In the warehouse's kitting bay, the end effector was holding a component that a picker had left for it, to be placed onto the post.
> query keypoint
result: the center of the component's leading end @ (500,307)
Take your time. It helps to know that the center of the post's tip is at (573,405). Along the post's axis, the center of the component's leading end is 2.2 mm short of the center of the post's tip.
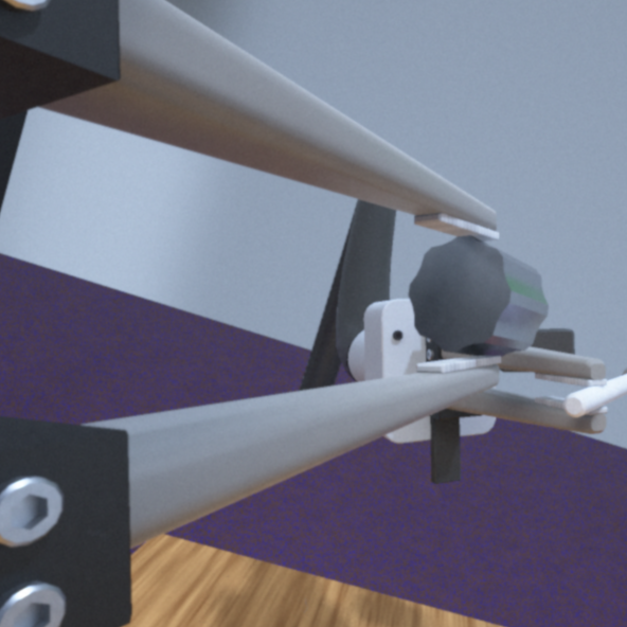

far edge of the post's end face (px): (565,406)
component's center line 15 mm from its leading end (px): (474,298)
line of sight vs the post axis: 21.1°
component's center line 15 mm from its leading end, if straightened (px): (473,306)
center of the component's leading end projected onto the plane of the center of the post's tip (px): (504,307)

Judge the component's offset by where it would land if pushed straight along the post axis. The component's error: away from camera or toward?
Away from the camera.

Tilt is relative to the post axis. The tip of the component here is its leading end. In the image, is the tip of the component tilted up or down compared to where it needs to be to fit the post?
down

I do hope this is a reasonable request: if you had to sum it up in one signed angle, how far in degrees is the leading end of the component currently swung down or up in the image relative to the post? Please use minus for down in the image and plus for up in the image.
-7.1°

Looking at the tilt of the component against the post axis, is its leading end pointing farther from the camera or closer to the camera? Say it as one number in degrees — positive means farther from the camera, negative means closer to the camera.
1.4
